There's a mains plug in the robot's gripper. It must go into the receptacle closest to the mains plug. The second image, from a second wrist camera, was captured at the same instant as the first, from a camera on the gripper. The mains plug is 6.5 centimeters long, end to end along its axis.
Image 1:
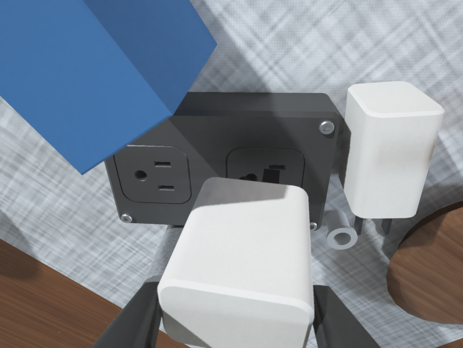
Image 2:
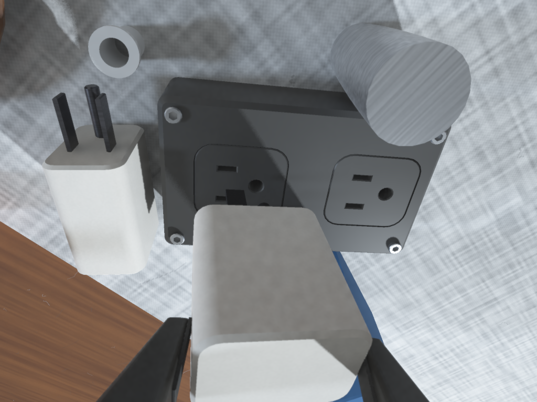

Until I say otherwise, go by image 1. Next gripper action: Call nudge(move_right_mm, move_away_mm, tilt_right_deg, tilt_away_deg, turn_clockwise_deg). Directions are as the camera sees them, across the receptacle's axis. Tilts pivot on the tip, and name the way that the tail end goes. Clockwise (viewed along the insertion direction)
nudge(2.6, 4.0, 5, 0, -2)
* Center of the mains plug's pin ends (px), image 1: (258, 182)
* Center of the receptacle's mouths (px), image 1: (264, 179)
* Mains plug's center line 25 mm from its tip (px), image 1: (251, 221)
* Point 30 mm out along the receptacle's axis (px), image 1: (264, 224)
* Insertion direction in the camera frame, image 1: [0.08, -0.54, 0.84]
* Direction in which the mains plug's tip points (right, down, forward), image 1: [0.17, -0.53, 0.83]
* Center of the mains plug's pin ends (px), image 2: (247, 206)
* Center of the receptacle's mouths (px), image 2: (240, 185)
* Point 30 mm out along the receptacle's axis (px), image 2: (240, 235)
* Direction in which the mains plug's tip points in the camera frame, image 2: [-0.16, -0.55, 0.82]
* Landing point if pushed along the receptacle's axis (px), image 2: (246, 194)
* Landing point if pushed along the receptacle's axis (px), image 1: (258, 171)
